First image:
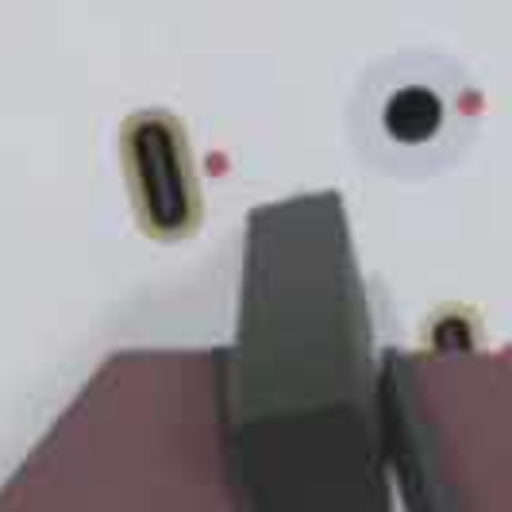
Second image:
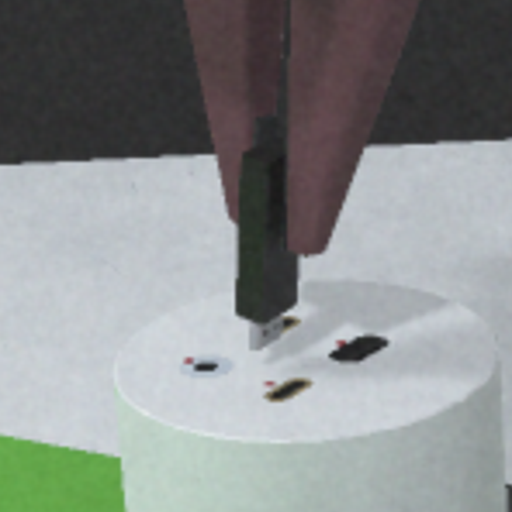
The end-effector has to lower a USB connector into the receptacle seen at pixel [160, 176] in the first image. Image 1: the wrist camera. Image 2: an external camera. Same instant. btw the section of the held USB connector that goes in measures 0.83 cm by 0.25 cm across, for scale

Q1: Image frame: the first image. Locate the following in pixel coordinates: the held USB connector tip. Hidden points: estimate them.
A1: (309, 237)

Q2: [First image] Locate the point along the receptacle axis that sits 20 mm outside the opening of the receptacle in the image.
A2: (174, 259)

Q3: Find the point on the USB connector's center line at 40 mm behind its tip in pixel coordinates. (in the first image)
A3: (315, 494)

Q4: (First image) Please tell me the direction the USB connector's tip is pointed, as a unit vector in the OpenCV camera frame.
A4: [0.11, -0.39, 0.91]

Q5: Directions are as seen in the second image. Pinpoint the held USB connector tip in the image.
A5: (265, 342)

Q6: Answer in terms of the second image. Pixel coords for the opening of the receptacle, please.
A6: (288, 390)

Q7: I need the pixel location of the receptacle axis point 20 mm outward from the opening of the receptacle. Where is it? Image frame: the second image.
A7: (281, 293)

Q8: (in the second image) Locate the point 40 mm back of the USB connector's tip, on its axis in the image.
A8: (271, 154)

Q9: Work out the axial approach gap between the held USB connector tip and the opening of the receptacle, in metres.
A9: 0.0052 m

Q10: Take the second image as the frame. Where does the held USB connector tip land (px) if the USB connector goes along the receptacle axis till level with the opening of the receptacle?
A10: (267, 367)

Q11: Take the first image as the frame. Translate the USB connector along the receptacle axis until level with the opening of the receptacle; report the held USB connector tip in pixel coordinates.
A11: (300, 217)

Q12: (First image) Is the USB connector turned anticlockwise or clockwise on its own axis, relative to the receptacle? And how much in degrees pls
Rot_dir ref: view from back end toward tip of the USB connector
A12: Anticlockwise, 2°

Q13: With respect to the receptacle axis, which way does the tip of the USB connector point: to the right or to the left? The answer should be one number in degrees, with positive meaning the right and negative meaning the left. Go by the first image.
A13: 7

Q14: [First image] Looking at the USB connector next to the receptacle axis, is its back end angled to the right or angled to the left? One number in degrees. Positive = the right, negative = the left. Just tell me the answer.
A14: -7

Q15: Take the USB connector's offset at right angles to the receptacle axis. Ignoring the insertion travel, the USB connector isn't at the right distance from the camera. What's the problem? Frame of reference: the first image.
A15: It's too far from the camera.

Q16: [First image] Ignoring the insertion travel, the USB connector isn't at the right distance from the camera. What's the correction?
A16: Bring it closer to the camera.

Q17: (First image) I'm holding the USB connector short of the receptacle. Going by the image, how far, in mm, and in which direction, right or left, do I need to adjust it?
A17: 9.6 mm, left

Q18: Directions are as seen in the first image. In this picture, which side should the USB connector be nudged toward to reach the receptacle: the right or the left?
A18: It should be nudged toward the left.

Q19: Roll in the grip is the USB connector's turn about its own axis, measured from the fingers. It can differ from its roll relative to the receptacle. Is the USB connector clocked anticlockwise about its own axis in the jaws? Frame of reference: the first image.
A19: Yes

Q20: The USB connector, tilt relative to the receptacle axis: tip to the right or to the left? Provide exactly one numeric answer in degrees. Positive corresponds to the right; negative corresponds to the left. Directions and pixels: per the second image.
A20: -5

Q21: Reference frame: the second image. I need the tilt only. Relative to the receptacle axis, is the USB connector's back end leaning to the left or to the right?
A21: Right

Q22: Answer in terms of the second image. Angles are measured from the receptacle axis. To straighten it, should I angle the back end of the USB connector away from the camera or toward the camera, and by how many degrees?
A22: Away from the camera, 5 degrees

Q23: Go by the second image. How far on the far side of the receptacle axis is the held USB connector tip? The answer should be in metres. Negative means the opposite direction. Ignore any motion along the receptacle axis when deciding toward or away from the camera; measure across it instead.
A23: 0.0111

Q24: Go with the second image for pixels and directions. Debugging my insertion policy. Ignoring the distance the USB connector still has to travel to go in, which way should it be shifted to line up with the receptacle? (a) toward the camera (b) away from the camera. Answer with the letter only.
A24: a
